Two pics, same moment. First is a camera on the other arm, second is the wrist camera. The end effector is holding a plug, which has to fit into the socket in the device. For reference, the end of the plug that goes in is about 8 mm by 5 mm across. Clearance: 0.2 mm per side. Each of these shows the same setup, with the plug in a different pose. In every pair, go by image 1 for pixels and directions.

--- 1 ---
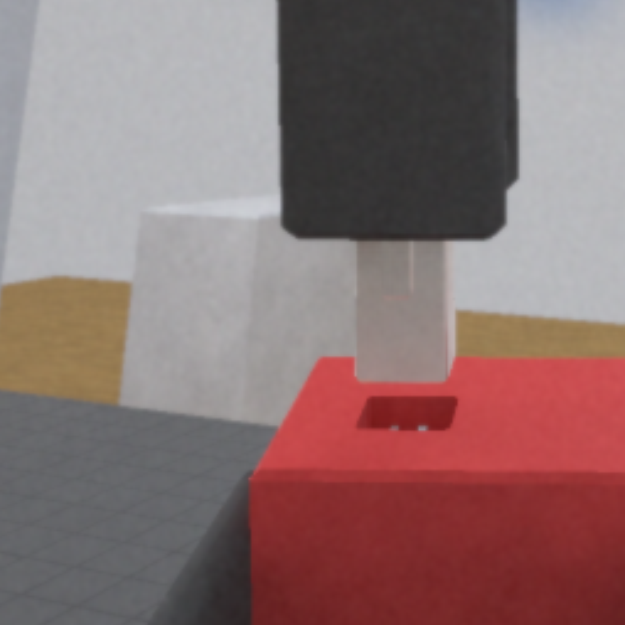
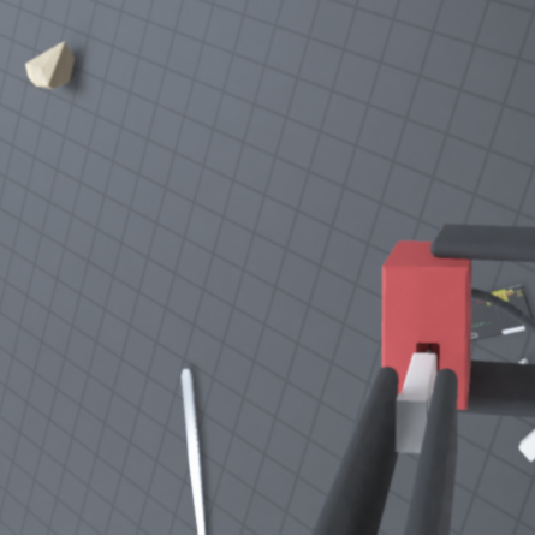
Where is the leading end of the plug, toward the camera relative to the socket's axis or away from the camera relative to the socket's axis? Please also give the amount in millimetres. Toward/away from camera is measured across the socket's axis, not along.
0.2 mm away

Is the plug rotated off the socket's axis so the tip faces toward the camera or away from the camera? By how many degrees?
0°
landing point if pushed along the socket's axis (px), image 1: [407, 411]

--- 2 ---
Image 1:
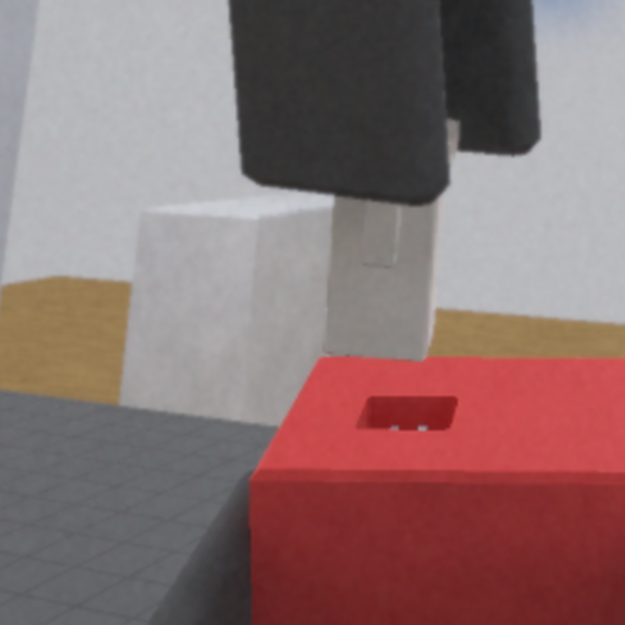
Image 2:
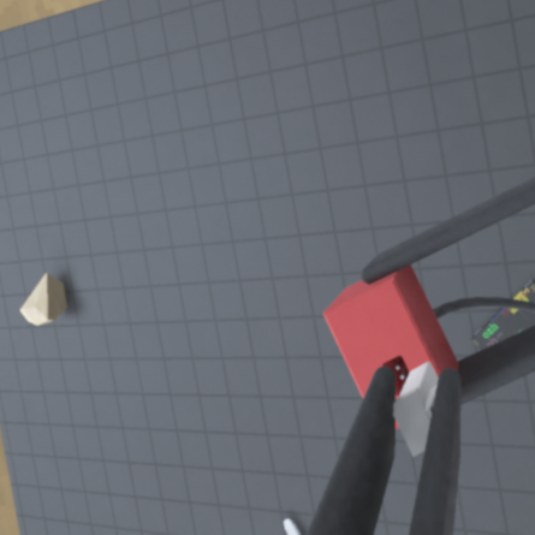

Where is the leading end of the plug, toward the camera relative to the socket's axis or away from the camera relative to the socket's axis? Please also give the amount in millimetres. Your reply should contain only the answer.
9.0 mm toward

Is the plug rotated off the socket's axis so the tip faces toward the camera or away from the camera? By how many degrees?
4° away
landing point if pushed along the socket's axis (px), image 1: [380, 478]

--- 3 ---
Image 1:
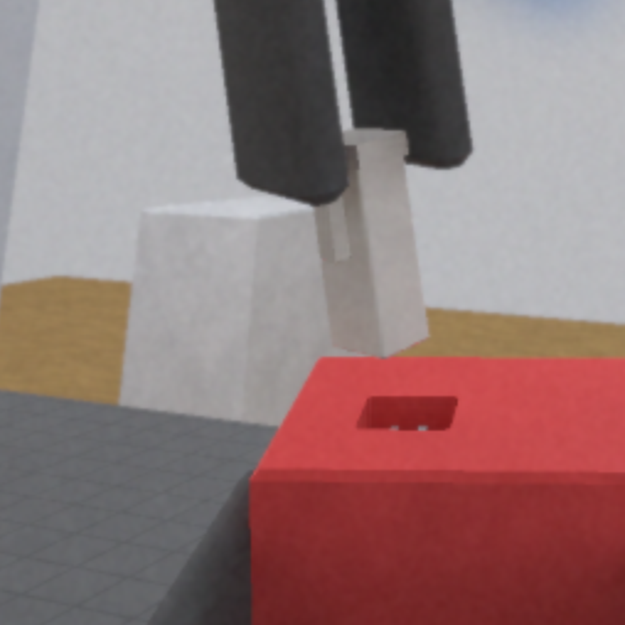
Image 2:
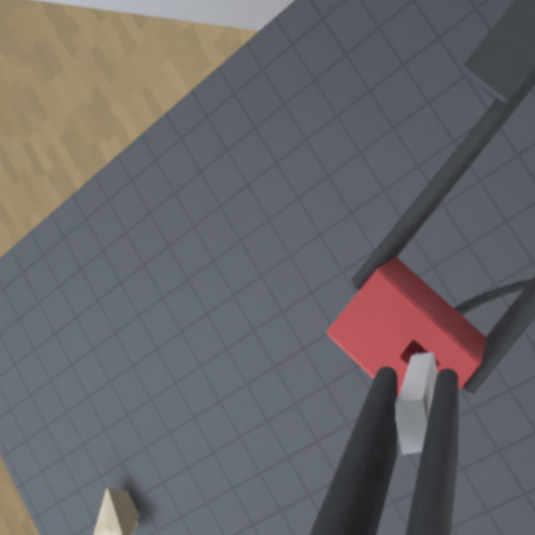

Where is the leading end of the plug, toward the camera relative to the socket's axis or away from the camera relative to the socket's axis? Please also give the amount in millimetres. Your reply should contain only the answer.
1.4 mm toward

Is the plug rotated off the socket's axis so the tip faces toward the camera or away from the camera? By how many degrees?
8° toward
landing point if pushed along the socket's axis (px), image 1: [381, 424]

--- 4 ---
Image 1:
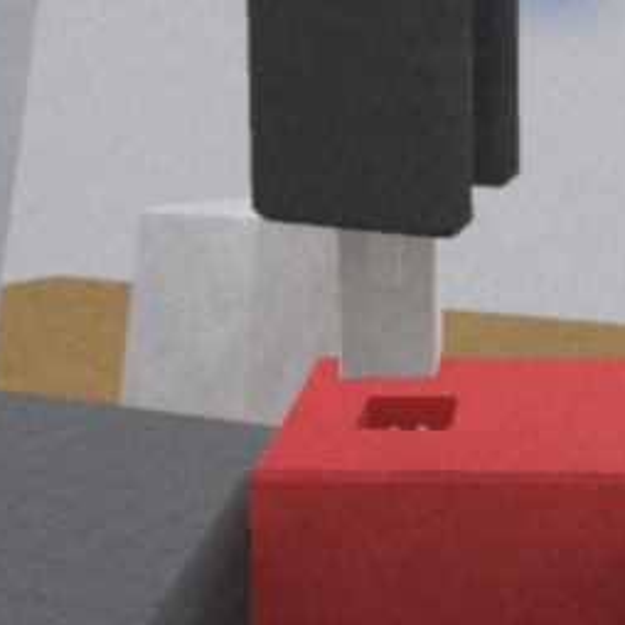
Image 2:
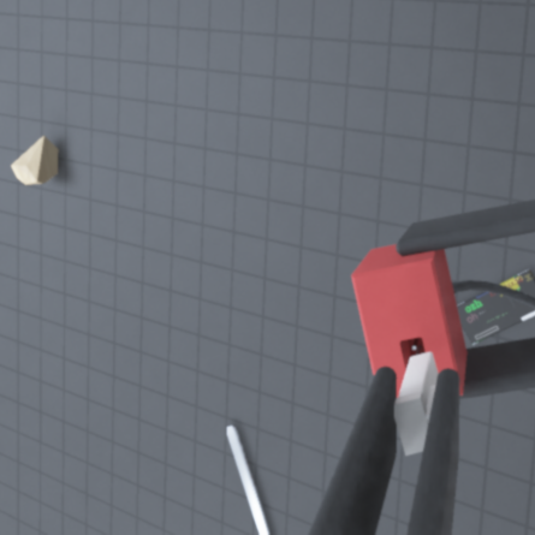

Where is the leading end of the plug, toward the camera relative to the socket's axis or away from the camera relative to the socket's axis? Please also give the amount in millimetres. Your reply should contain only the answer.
3.2 mm toward

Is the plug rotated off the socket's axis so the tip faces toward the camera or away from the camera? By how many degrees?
0°
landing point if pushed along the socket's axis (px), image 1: [393, 435]

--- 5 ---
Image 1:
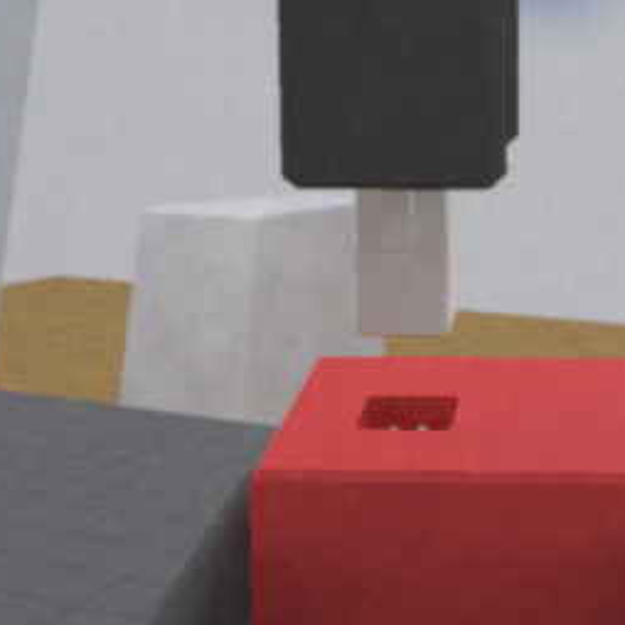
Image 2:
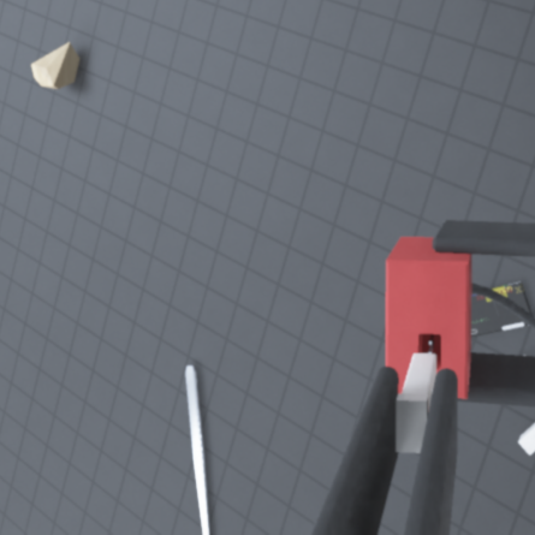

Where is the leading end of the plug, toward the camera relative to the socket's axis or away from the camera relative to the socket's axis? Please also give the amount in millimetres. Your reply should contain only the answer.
0.0 mm

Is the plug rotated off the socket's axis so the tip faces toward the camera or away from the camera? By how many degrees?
0°
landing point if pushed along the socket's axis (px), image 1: [408, 412]
